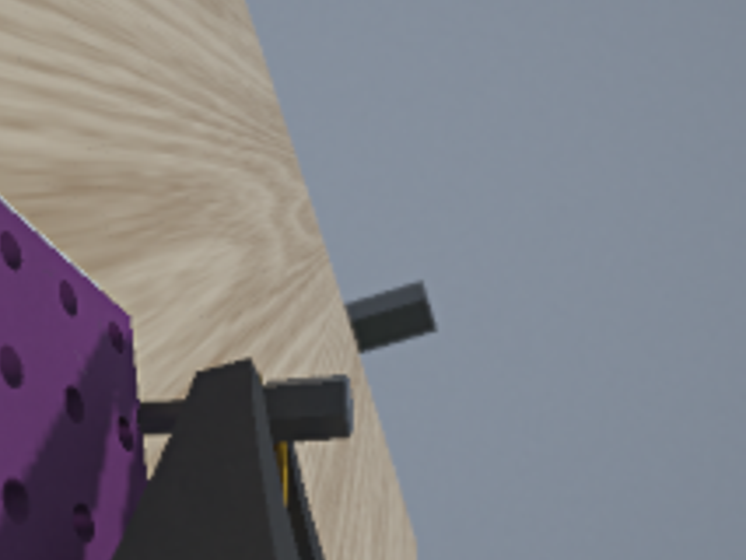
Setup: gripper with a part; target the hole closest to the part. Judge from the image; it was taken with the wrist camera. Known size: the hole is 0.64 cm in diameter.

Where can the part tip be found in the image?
(142, 418)
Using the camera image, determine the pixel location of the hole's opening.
(125, 433)
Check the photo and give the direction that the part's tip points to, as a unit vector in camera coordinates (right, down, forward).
[-0.97, 0.11, 0.20]
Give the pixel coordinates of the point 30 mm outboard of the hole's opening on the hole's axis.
(284, 392)
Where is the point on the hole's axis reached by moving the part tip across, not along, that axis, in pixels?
(143, 429)
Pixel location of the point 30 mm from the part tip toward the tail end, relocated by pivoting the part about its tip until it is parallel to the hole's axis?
(303, 375)
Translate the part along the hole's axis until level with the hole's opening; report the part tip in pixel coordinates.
(124, 423)
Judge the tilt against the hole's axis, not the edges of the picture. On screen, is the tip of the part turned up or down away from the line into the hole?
up
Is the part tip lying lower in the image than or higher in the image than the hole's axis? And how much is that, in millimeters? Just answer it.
higher, 2 mm
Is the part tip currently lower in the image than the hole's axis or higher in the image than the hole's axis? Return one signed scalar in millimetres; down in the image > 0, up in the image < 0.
-2
